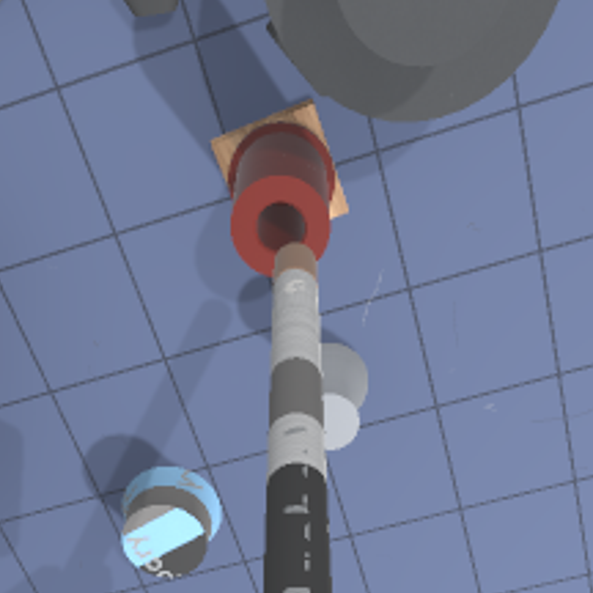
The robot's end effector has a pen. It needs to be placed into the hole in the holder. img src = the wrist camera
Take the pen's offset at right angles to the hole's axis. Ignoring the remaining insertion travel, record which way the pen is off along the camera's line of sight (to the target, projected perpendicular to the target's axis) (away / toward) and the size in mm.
Toward, 3.6 mm
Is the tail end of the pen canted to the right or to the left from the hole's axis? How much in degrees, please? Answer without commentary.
0 deg
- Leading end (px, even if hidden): (295, 262)
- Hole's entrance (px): (280, 228)
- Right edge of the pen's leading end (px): (311, 263)
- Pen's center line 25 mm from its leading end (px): (295, 315)
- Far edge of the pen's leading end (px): (295, 278)
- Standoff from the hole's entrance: 29.4 mm
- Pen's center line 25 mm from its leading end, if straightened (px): (295, 315)
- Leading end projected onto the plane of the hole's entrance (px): (295, 212)
